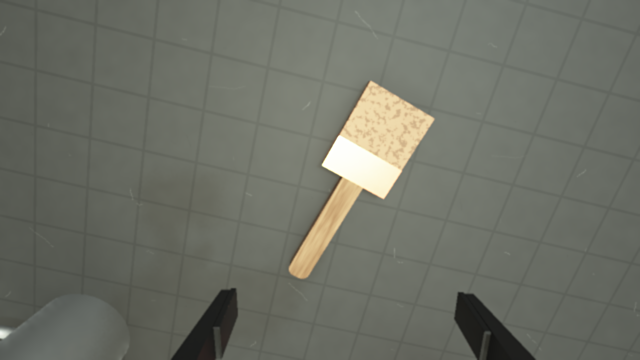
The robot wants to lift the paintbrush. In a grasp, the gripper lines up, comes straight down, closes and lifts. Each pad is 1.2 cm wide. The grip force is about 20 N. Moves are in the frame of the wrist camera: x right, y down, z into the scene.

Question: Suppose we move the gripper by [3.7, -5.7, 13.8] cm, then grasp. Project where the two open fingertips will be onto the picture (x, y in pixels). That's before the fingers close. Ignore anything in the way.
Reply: [328, 165] and [430, 167]

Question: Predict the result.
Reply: A finger hits the paintbrush on the way in.

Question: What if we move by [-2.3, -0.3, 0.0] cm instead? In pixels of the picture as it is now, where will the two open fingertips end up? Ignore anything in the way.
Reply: [177, 294] and [394, 297]

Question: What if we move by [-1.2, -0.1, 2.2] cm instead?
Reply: [221, 280] and [406, 283]

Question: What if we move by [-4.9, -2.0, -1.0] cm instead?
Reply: [87, 253] and [324, 256]

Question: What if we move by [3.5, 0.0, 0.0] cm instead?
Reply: [331, 301] and [549, 304]

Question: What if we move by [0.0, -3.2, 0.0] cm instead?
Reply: [237, 216] and [455, 220]

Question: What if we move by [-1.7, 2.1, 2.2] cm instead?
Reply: [211, 329] and [396, 333]

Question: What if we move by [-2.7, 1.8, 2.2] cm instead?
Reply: [188, 323] and [373, 326]

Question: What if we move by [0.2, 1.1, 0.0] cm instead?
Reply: [242, 329] and [459, 333]
